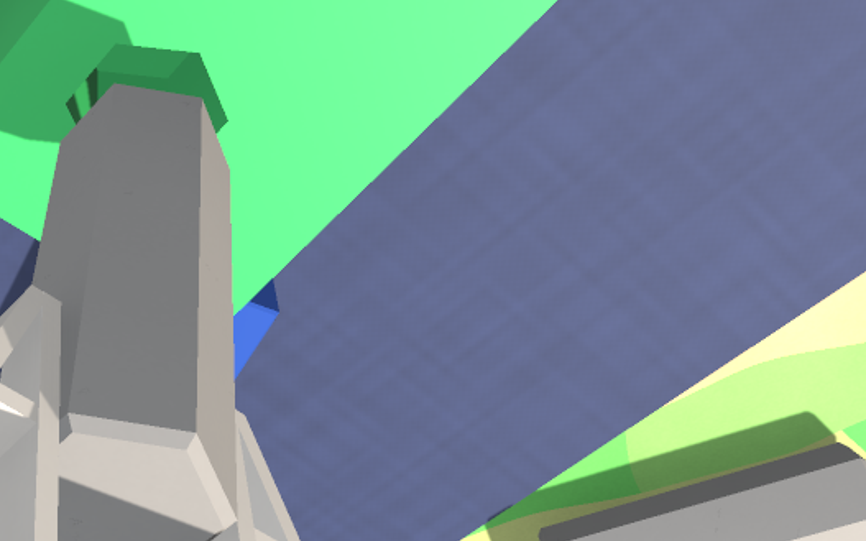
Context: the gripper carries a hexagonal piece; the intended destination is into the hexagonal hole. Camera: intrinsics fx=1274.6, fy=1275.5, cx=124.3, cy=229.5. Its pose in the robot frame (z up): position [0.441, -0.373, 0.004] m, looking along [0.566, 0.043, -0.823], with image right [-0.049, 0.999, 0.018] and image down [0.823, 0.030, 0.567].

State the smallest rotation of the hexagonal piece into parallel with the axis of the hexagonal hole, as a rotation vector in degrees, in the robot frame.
[-4, 0, 0]
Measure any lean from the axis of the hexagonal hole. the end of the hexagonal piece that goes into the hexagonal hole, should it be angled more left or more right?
left
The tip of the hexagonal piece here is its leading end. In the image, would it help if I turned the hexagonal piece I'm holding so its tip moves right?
No
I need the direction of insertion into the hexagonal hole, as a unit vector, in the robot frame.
[0.00, 0.00, -1.00]
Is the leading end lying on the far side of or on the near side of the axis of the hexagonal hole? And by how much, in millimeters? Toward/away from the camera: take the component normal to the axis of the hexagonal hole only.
0.8 mm to the near side
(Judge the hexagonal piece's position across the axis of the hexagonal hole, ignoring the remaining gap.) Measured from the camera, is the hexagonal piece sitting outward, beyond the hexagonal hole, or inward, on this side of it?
Inward
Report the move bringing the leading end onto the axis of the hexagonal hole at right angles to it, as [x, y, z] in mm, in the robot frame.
[0.7, 0.7, 0.0]
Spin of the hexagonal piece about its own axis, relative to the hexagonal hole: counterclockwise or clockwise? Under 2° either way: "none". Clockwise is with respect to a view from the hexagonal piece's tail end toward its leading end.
none
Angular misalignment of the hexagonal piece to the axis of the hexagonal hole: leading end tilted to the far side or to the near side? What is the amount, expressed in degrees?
1° to the far side
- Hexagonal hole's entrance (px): [147, 112]
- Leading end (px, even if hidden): [145, 151]
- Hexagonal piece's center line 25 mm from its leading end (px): [136, 254]
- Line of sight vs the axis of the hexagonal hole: 29°
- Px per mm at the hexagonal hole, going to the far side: 5.9
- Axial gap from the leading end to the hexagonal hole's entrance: 12.4 mm
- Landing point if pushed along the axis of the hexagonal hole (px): [143, 108]
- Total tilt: 4°
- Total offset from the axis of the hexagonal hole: 1.0 mm
